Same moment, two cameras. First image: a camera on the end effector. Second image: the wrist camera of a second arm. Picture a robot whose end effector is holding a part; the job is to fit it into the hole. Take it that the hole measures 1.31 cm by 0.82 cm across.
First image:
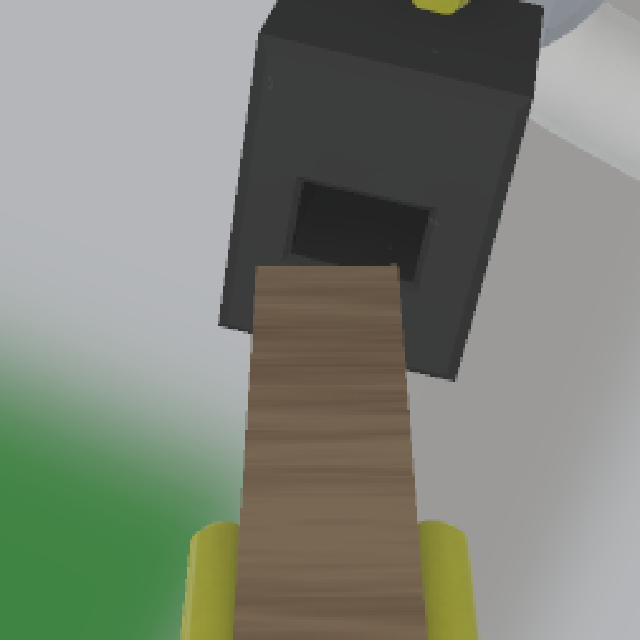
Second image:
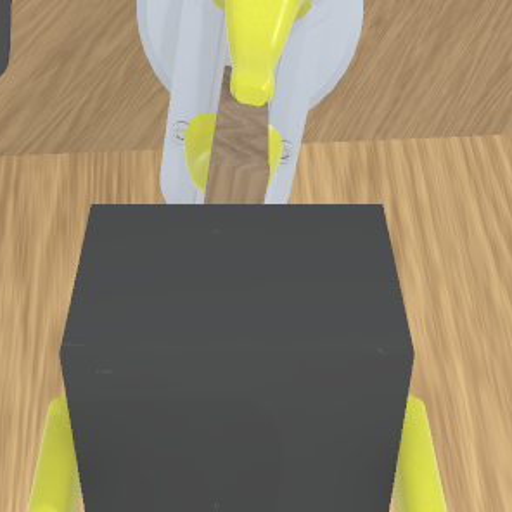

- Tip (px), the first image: (327,302)
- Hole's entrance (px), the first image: (358,235)
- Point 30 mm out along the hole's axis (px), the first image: (309,390)
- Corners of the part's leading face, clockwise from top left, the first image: (256,265), (397,264), (395,338), (260,339)
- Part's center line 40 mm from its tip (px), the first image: (329,602)
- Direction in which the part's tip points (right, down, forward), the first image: [-0.01, -0.68, 0.74]
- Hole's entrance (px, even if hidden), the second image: (246,296)
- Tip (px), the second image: (232,215)
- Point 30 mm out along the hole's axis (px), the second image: (245,177)
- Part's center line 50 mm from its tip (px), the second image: (239,114)
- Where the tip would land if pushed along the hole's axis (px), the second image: (231,292)
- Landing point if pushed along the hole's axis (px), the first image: (354,217)

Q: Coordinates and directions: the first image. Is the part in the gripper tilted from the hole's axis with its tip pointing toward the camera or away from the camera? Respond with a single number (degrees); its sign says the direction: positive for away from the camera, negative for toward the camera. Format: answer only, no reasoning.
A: 0

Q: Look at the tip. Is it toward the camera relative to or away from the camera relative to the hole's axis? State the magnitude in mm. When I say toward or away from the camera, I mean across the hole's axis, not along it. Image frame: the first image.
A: Toward, 2 mm

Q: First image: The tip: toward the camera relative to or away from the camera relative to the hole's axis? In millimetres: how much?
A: Toward, 2 mm

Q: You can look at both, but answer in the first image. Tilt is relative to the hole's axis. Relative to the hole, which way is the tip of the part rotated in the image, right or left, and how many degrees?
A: Left, 10 degrees

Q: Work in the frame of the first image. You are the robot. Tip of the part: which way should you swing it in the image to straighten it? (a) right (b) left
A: a

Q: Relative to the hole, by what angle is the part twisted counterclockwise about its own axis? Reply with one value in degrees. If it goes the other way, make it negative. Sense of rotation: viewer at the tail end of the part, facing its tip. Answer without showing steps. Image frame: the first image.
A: 10

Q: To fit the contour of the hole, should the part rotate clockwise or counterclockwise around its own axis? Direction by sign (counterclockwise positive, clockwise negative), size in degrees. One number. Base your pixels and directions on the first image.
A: -10

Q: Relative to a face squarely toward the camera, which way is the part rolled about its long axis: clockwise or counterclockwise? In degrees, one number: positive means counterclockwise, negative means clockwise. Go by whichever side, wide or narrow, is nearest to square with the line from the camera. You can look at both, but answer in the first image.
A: 0

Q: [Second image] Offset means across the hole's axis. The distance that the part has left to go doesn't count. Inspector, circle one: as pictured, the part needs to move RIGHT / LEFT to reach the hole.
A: Right

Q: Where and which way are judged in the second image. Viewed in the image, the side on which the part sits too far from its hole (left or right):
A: Left

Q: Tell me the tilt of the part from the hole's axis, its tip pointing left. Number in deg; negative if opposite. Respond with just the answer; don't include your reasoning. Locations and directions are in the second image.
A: 1
